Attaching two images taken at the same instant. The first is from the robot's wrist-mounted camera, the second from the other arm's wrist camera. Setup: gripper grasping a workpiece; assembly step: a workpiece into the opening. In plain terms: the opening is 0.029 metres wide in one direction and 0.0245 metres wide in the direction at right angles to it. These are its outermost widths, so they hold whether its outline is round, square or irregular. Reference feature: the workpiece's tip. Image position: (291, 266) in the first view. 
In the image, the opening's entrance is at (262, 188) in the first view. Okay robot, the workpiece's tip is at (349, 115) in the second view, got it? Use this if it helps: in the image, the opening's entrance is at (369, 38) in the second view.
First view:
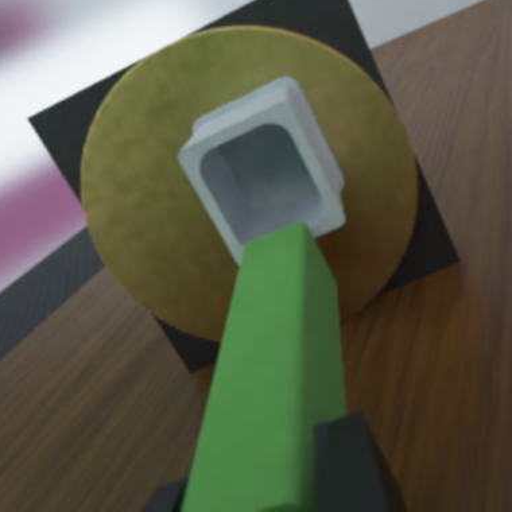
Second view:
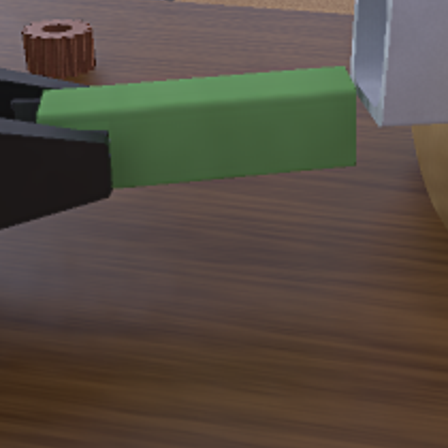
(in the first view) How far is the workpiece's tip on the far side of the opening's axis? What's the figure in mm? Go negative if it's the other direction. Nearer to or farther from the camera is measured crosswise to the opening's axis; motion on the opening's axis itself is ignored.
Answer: 18.8
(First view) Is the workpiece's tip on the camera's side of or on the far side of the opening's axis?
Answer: far side
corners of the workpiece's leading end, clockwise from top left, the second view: (343, 63), (356, 88), (356, 168), (343, 139)
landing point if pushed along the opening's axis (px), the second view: (361, 115)
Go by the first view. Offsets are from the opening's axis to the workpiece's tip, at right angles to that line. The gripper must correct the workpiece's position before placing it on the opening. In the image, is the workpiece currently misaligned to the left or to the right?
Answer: To the right
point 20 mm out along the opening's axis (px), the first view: (256, 218)
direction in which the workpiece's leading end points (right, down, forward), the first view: [0.03, -0.39, 0.92]
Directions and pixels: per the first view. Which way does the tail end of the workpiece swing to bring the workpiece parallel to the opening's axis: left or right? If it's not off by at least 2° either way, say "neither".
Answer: neither
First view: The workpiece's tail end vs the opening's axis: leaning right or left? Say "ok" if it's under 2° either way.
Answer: ok
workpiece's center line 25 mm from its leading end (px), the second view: (251, 124)
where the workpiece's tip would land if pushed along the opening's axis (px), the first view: (291, 261)
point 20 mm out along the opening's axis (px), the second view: (287, 41)
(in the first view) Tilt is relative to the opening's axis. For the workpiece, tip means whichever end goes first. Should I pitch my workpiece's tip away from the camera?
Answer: Yes.
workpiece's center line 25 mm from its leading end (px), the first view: (286, 328)
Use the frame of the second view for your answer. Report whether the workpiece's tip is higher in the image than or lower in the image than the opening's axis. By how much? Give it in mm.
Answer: 18.6 mm lower
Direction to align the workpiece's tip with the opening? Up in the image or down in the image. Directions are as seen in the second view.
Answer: up
